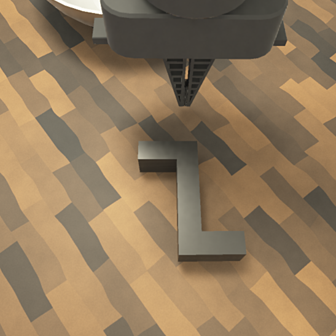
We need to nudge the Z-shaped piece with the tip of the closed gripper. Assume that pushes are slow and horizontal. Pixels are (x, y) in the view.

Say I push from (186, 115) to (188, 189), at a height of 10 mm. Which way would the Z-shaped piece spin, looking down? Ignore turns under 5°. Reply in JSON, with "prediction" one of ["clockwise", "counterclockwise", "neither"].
{"prediction": "neither"}
